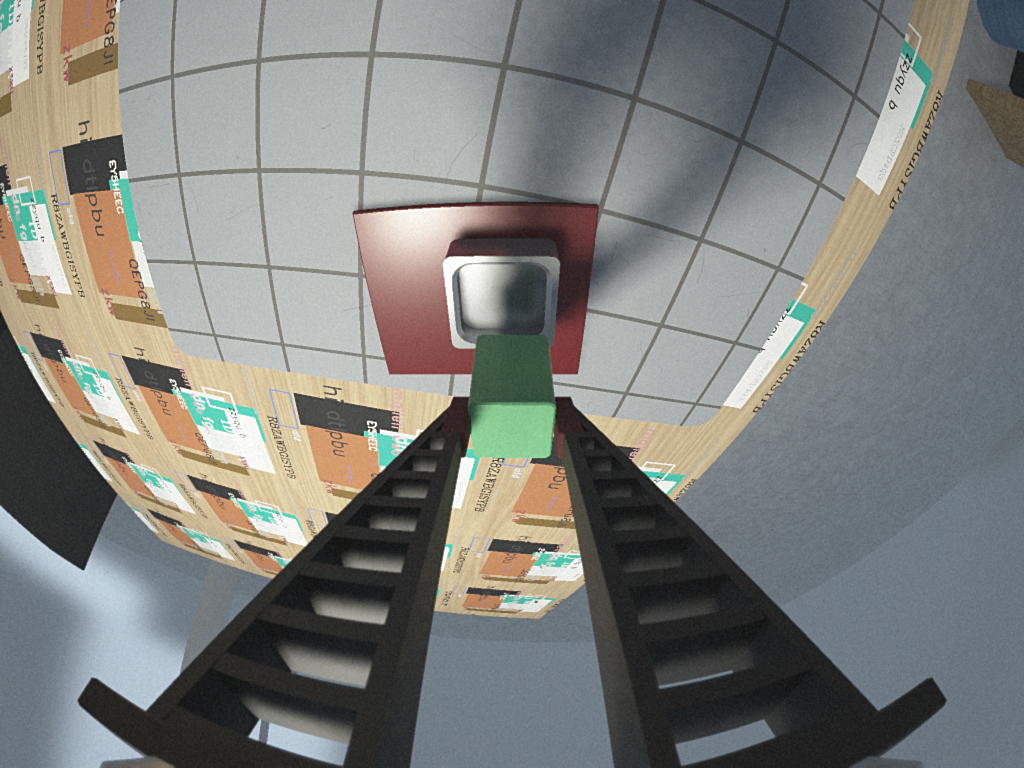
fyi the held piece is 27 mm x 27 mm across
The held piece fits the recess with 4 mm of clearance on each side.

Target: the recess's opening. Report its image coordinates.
x=502, y=305
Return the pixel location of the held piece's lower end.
x=512, y=362
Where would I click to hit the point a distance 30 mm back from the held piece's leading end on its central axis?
x=511, y=418
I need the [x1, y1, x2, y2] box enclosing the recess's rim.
[455, 267, 548, 340]
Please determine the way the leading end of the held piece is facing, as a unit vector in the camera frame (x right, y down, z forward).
[0.01, -0.67, 0.75]
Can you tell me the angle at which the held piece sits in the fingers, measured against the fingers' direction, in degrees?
21 degrees
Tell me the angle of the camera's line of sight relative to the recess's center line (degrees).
33 degrees
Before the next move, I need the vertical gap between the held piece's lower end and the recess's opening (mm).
16.7 mm
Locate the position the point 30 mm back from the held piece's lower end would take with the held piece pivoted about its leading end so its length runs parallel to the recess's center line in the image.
x=512, y=420
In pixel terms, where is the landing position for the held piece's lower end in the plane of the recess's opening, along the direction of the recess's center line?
x=512, y=336
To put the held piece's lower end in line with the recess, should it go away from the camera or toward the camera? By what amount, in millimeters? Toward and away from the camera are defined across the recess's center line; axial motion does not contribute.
toward, 15.5 mm
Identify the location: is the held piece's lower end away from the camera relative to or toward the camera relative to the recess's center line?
away
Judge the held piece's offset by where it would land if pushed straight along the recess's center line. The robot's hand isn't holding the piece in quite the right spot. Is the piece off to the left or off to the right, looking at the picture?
It's off to the right.
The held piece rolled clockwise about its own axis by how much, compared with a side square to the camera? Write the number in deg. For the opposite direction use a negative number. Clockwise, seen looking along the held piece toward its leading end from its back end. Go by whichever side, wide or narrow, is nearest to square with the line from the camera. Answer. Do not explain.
0
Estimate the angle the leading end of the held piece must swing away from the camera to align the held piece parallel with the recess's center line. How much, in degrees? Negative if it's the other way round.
-2
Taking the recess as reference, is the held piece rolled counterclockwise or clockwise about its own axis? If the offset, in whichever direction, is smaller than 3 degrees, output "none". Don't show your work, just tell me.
none
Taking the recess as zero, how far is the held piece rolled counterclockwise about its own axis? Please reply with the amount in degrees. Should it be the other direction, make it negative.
0
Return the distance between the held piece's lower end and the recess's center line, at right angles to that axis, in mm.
16.1 mm
